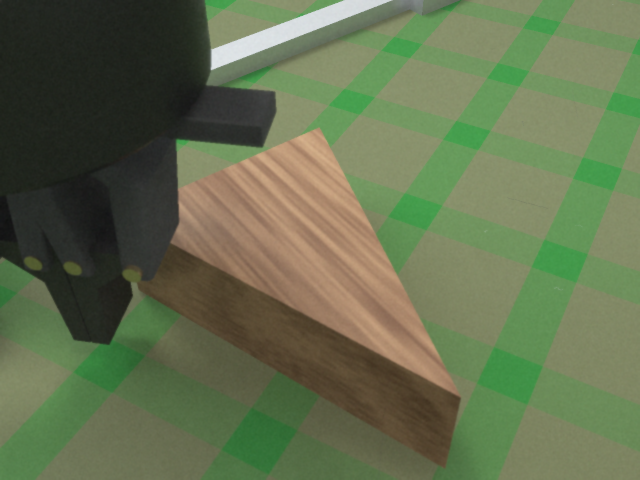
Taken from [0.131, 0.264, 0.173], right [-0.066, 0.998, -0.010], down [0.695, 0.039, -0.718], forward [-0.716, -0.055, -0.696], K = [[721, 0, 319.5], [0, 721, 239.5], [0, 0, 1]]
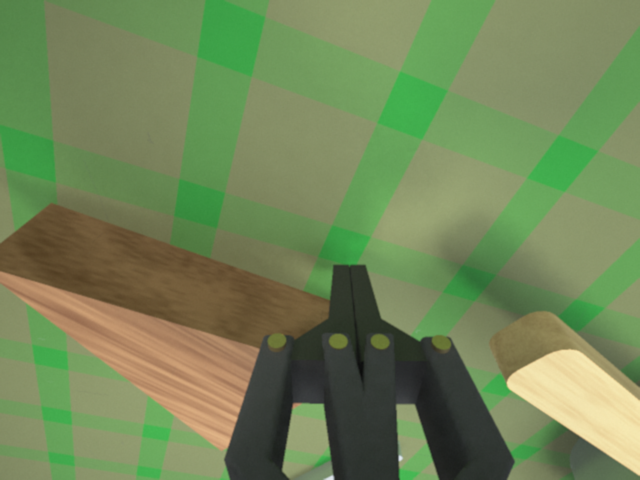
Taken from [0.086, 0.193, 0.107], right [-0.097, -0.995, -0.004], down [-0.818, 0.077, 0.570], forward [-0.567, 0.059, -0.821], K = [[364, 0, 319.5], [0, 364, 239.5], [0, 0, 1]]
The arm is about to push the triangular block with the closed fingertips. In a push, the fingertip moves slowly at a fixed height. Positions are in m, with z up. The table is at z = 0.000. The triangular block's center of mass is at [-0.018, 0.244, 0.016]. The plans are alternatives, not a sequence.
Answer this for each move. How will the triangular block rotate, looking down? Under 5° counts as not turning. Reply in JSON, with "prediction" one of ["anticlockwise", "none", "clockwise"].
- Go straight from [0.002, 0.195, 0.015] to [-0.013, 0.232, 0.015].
{"prediction": "clockwise"}
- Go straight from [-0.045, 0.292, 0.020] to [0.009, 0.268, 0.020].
{"prediction": "clockwise"}
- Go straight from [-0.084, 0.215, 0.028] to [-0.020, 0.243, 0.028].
{"prediction": "none"}
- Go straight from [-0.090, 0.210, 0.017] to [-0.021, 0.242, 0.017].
{"prediction": "none"}
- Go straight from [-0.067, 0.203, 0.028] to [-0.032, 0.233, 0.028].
{"prediction": "none"}
